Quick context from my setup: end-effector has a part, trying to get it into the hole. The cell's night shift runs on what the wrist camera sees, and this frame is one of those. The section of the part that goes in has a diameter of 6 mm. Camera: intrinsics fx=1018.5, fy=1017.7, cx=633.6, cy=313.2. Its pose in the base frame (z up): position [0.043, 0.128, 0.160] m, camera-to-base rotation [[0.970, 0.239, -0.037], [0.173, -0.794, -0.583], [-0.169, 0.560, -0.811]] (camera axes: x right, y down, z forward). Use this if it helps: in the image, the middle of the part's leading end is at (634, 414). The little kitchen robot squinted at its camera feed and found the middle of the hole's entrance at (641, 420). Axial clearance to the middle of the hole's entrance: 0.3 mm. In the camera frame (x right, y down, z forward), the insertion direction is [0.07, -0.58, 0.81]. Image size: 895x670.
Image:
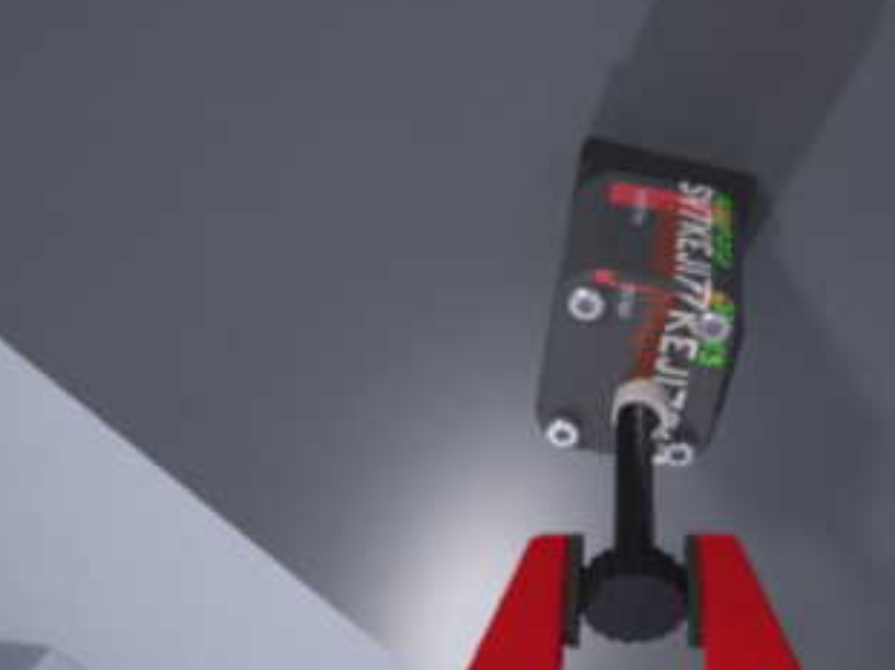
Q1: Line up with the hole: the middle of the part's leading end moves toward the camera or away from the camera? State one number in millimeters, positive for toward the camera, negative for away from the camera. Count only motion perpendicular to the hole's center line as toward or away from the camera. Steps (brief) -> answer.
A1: Tip at (634, 414), hole at (641, 420)
Gap along the axis ≈ 0.3 mm
Pushed straight in, it lands at (634, 412)
Its miss has a component of 6.4 px toward the camera
Scale that way ≈ 4.59 px/mm
Offset = 6.4 / 4.59 = 1.4 mm
Answer: -1.4

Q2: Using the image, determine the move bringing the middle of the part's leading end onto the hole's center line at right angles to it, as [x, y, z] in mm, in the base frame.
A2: [1.4, -1.3, -0.1]

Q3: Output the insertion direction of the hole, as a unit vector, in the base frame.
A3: [-0.10, 0.00, -0.99]

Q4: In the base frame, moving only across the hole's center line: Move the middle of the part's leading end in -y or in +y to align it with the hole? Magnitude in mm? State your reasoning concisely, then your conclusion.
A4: Move right ≈ 1.3 mm, along [0.99, 0.10, -0.10]
Move away from the camera ≈ 1.4 mm, along [0.10, -0.99, -0.01]
y: 1.3 × 0.1 + 1.4 × -0.99 = -1.3 mm
Answer: -y, 1.3 mm

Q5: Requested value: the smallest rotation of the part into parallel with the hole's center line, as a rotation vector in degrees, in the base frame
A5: [0, -4, 0]

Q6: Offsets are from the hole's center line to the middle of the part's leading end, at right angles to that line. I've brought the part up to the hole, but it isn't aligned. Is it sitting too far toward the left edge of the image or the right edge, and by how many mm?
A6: The left edge, 1.3 mm

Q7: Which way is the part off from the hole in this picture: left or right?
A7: left

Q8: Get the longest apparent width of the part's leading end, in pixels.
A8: 36 px

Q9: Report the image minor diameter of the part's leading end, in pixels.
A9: 26 px

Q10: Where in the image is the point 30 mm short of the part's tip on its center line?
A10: (634, 557)

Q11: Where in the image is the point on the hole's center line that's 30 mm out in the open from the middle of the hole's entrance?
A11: (628, 562)

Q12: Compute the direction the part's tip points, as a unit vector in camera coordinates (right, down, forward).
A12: [0.00, -0.59, 0.81]
